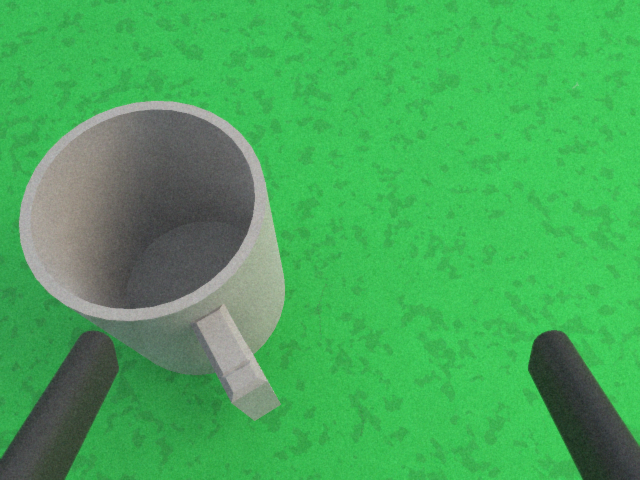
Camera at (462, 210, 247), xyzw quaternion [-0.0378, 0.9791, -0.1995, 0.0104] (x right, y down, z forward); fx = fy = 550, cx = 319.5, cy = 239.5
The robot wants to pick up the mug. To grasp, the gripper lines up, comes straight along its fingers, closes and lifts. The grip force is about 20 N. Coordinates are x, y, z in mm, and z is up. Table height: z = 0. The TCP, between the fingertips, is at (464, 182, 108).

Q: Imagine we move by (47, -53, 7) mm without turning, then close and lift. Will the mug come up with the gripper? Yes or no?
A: No
